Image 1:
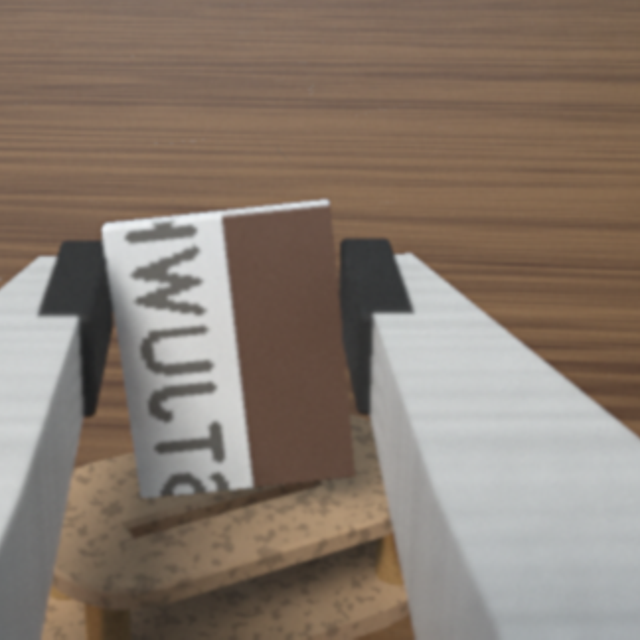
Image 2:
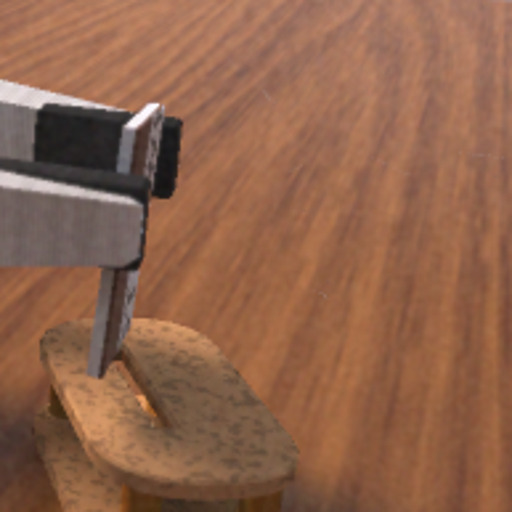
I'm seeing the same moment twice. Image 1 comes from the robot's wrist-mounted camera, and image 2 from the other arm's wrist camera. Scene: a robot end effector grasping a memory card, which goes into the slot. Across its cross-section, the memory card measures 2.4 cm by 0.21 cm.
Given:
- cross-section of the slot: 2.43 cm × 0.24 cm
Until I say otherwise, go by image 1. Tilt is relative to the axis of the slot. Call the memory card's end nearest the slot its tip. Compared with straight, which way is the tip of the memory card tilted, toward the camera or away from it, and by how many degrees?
Toward the camera, 2.5°
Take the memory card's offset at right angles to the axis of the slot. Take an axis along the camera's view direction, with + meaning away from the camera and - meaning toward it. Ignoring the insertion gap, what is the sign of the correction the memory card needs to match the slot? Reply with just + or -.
+
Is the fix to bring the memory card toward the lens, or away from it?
Away from the lens, 4.0 mm.
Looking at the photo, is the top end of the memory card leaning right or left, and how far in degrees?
Left, 6.0°
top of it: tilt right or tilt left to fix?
right
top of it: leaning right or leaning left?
left
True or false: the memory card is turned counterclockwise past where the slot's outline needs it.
False
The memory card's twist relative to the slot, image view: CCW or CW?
CW
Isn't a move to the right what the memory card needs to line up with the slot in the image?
No
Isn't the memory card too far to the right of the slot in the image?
Yes
